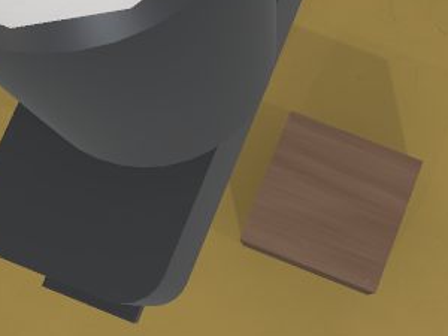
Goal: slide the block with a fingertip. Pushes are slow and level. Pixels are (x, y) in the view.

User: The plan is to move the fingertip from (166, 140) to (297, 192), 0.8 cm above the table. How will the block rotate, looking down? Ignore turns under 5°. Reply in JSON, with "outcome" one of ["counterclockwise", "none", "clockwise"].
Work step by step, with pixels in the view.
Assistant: In the view, it goes mostly right.
The center of mass is at (330, 204).
The push's line passes through the center of mass.
Pushing right, through the center of mass, slides it with almost no turn.
Answer: {"outcome": "none"}
